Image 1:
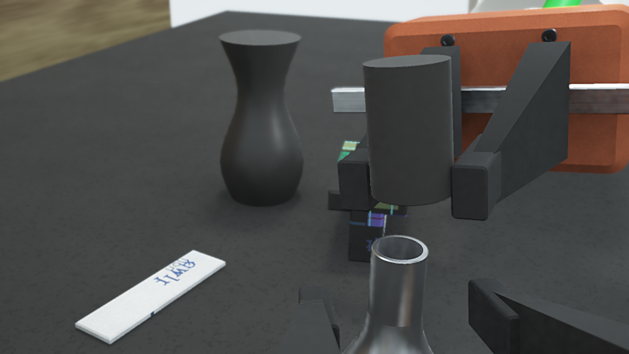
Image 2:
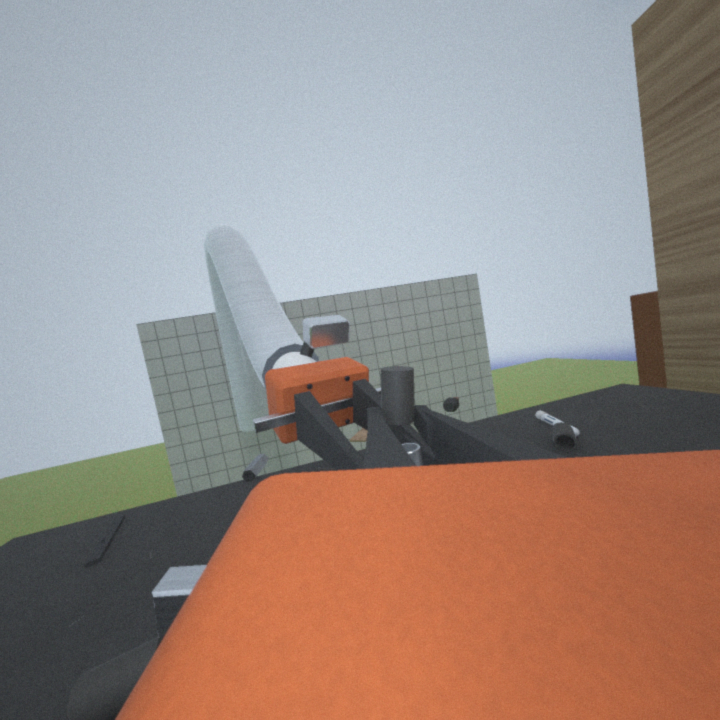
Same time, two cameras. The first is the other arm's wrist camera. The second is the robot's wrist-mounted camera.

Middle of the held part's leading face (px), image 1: (412,192)
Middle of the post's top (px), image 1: (399,248)
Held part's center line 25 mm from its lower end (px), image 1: (407,78)
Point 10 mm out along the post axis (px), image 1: (403,209)
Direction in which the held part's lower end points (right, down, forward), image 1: [0.09, 0.95, 0.29]
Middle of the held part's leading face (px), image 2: (397,420)
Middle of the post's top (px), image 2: (407,447)
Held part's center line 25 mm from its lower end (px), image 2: (397,375)
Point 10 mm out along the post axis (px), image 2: (404,430)
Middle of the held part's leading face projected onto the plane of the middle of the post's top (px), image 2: (402,447)
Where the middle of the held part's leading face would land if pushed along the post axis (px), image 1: (407,254)

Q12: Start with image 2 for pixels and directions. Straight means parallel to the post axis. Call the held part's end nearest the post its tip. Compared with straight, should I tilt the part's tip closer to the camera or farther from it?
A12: Closer to the camera.

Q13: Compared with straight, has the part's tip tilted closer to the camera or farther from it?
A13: Farther from the camera.

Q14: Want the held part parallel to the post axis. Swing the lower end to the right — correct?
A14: Yes

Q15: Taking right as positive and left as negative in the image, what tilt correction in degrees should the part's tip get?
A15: 9°

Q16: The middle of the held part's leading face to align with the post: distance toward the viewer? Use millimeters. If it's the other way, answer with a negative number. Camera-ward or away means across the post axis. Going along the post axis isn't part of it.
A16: 1.7

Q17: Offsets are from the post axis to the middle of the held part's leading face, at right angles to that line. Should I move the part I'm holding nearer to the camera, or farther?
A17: I should move it nearer.

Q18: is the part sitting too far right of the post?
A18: no

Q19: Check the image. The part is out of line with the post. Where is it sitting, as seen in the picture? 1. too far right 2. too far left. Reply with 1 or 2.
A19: 2

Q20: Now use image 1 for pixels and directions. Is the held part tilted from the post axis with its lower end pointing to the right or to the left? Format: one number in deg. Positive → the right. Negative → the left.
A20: 7

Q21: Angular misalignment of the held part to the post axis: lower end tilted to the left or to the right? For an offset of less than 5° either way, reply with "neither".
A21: Right

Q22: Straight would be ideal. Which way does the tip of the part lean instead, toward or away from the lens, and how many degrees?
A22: Toward the lens, 5°

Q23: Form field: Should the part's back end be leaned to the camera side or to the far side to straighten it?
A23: The back end should be leaned 5° to the camera side.
